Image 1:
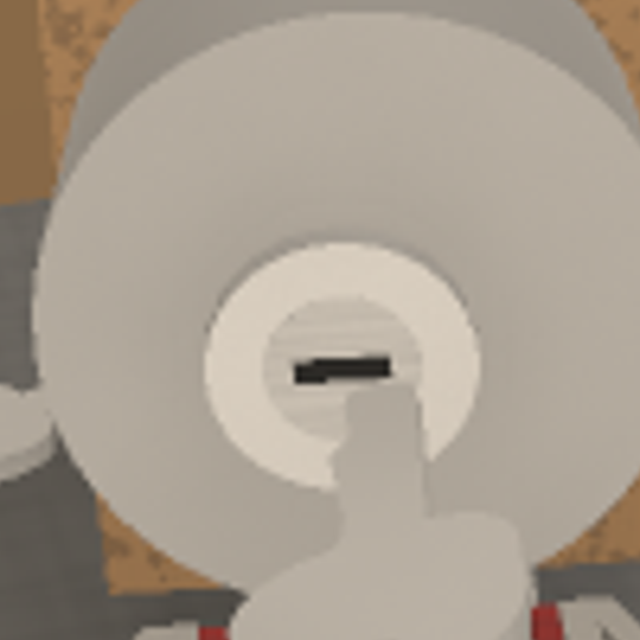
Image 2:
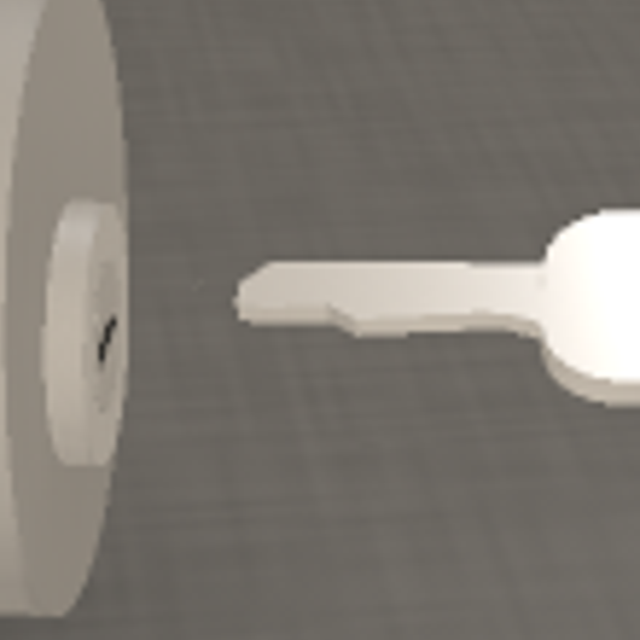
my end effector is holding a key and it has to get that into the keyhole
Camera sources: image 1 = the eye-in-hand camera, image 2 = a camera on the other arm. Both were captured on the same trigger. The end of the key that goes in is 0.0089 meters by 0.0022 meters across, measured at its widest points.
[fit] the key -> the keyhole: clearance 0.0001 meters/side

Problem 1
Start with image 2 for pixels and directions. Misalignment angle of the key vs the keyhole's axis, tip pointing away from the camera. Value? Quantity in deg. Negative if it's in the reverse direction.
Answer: 2
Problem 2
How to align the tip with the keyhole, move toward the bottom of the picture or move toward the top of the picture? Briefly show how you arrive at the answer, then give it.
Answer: Tip at (238, 301), keyhole at (107, 336)
Gap along the axis ≈ 12.9 mm
Pushed straight in, it lands at (108, 294)
Its miss has a component of 42.0 px toward the top of the picture
Scale that way ≈ 10.34 px/mm
Offset = 42.0 / 10.34 = 4.1 mm
Answer: Down
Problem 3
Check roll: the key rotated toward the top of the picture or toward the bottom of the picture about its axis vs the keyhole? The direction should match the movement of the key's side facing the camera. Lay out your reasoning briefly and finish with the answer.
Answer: Across its tip, its midline runs from (237, 293) to (239, 310)
Matched to the keyhole, that would run from (237, 291) to (239, 312)
So it's rolled about 17° toward the bottom of the picture
Answer: Down
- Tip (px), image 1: (367, 398)
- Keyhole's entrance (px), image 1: (342, 369)
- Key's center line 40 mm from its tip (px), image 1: (380, 619)
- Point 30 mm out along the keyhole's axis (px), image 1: (349, 530)
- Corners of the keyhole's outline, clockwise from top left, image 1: (292, 360), (390, 354), (392, 378), (294, 384)
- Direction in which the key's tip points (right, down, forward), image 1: [-0.01, -0.43, 0.90]
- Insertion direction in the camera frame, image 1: [-0.02, -0.48, 0.88]
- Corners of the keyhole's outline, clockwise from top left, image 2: (114, 303), (115, 325), (99, 370), (98, 347)
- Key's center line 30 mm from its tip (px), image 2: (543, 304)
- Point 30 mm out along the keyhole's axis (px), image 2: (408, 354)
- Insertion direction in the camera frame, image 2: [-1.00, -0.07, 0.05]
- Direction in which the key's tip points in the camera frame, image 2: [-1.00, -0.03, 0.09]
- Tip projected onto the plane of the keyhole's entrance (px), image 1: (363, 334)
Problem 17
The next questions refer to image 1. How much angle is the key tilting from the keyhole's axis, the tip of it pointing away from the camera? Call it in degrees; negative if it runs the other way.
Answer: 3
